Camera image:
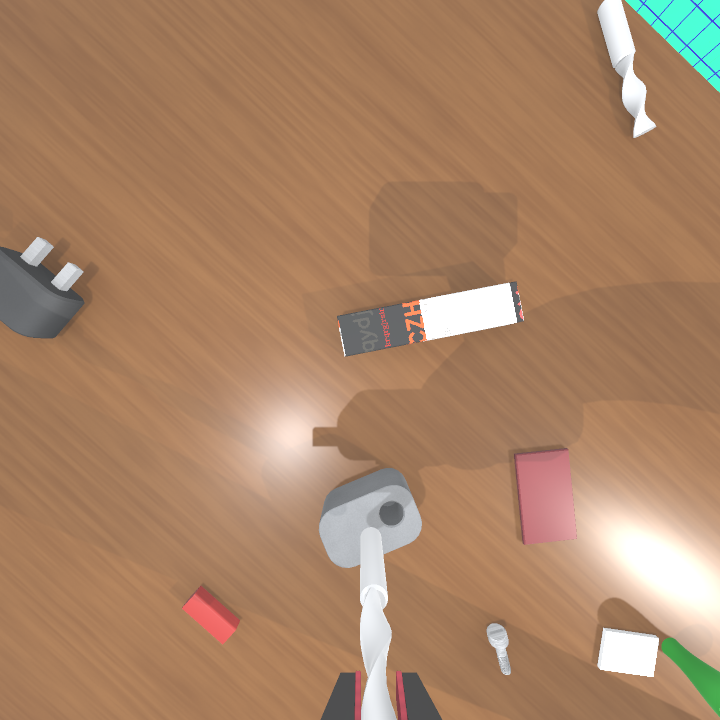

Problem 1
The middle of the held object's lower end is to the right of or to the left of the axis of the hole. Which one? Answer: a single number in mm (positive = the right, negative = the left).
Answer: -12.2
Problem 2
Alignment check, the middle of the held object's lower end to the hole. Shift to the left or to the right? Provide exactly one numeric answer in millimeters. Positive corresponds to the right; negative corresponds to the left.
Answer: +12.2
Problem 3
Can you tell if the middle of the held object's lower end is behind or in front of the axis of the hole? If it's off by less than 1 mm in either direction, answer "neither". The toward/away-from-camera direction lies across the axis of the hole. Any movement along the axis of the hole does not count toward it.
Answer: Behind
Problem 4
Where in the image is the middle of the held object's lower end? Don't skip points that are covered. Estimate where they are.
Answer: (370, 536)
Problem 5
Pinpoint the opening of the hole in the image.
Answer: (391, 514)
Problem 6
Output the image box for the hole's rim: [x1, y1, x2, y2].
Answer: [379, 501, 403, 526]
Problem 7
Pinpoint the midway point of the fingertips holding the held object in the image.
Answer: (378, 684)
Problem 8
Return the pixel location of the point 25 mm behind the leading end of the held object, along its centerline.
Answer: (372, 575)
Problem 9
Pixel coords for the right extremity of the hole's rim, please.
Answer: (403, 512)
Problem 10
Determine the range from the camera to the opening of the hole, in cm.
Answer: 17.0 cm
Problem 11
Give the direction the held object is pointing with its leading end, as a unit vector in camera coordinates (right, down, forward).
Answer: [0.00, 0.00, 1.00]
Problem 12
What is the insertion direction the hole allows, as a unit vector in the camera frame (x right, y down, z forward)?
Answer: [-0.02, 0.00, 1.00]
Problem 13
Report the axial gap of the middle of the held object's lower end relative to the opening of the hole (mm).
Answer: 10.2
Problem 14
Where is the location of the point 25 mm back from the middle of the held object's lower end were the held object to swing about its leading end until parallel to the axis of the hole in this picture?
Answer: (374, 575)
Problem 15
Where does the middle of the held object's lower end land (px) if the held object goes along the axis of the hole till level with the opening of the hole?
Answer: (369, 524)
